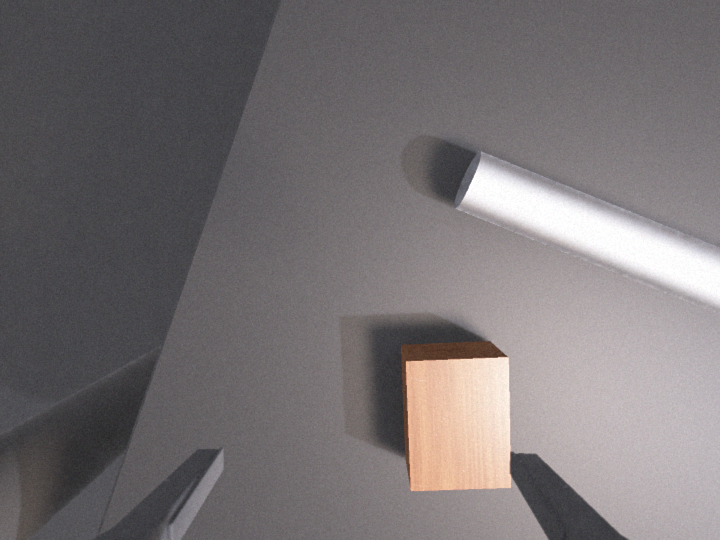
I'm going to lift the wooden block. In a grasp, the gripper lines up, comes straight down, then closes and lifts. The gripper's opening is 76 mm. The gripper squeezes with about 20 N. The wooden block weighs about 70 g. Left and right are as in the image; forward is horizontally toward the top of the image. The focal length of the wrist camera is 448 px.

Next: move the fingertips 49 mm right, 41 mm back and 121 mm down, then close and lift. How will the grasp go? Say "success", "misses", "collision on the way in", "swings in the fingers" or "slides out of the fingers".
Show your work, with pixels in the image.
Open fingertips: (386, 419) and (527, 420)
Their height above the table: 18 mm
Way in: clear.
The fingers overlap it by 15 mm from their tips.
Width at the pads: 50 mm
Once gripped, the pads press on it head-on.
Weight: about 70 g
Center of mass: (452, 412), 4 mm horizontally from the middle of where it's gripped
The pads can hold that.
Answer: success
